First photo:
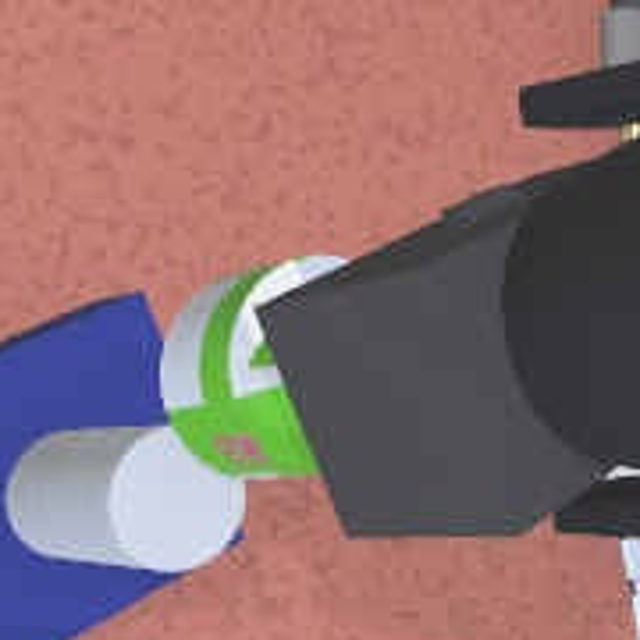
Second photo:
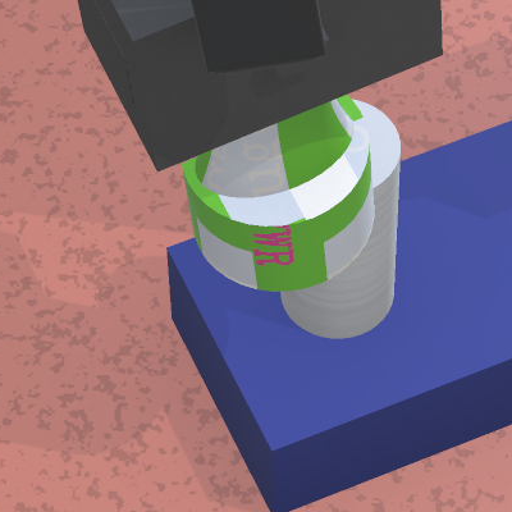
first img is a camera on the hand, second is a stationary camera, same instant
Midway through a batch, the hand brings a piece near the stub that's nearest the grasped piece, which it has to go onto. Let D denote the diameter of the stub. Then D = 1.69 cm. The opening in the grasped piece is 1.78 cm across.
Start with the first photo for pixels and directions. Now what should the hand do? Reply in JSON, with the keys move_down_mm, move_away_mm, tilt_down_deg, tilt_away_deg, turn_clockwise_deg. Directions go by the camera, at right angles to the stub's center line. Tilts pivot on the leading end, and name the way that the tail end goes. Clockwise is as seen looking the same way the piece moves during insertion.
{"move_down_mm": 14.0, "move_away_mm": -7.8, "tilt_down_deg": 2, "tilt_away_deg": -4, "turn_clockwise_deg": 0}
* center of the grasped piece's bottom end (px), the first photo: [254, 374]
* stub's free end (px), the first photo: [179, 497]
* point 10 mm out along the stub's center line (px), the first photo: [216, 498]
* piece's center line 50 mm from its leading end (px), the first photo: [515, 331]
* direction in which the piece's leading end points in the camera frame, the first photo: [-0.68, 0.19, 0.71]
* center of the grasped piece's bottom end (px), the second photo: [283, 215]
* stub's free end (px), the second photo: [339, 146]
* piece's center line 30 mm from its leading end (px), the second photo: [266, 84]
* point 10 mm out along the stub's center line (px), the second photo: [340, 102]
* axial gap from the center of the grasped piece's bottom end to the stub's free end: 3.4 mm
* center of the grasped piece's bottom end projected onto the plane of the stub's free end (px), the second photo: [283, 229]
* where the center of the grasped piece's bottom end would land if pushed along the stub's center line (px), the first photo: [241, 376]
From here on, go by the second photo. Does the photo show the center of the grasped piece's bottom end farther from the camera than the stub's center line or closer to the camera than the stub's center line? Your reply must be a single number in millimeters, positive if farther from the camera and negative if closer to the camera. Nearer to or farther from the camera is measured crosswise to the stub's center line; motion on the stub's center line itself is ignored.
-14.1
